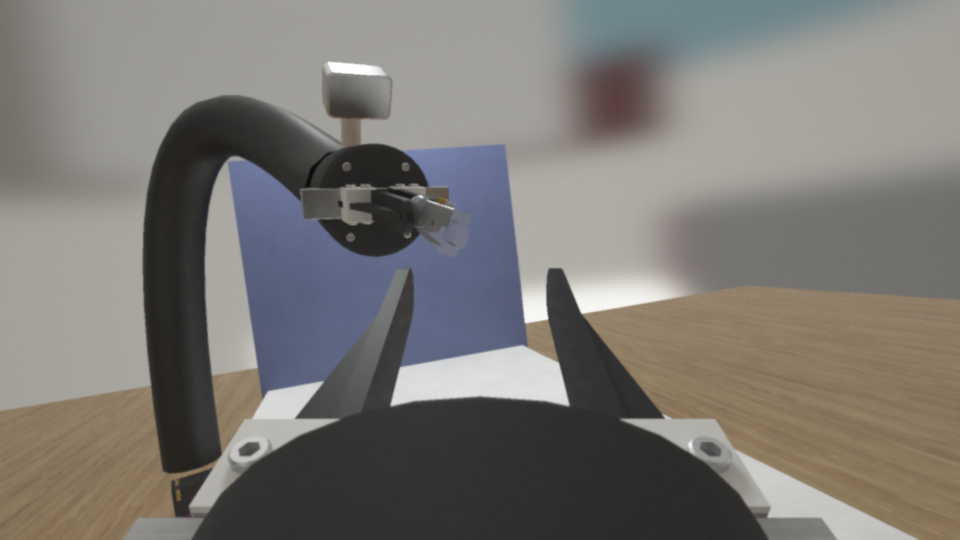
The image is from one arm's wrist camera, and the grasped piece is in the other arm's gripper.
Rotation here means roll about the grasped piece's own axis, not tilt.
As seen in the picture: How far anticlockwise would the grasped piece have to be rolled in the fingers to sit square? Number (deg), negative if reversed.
19.3
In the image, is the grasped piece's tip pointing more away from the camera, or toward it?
Toward
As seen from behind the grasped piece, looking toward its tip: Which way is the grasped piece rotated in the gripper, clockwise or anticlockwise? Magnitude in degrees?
Anticlockwise, 19.3 degrees
